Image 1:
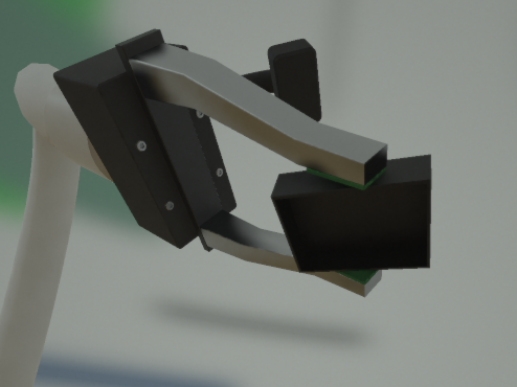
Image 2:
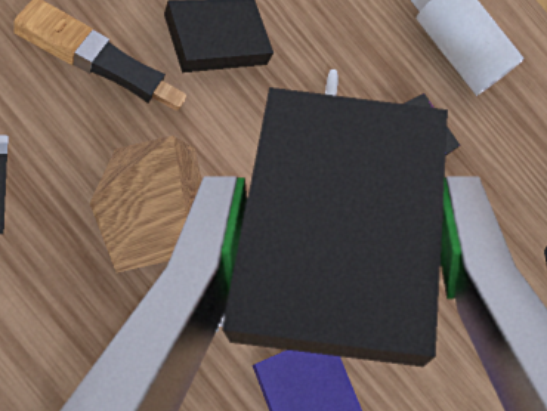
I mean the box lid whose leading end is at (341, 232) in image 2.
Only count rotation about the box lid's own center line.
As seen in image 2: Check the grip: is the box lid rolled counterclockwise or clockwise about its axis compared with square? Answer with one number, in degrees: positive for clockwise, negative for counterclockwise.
7
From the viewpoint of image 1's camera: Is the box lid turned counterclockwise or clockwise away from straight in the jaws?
Counterclockwise
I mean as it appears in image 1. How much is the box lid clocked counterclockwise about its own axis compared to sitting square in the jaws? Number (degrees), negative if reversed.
7
